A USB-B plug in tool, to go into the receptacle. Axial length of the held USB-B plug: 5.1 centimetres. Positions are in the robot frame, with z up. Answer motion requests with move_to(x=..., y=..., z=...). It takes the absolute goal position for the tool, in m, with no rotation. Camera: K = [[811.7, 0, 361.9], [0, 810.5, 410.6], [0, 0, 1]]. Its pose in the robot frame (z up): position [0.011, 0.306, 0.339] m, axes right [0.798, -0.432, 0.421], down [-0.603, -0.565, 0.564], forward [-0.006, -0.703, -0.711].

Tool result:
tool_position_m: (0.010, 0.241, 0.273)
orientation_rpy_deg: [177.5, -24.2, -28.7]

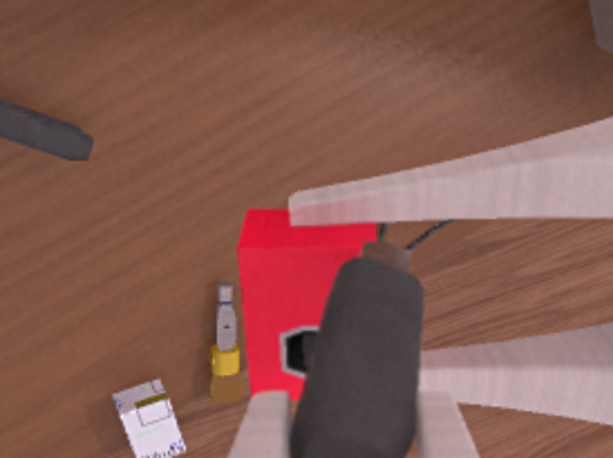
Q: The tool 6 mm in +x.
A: move_to(x=0.016, y=0.241, z=0.273)

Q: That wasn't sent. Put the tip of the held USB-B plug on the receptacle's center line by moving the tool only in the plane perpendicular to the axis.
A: move_to(x=-0.008, y=0.231, z=0.269)
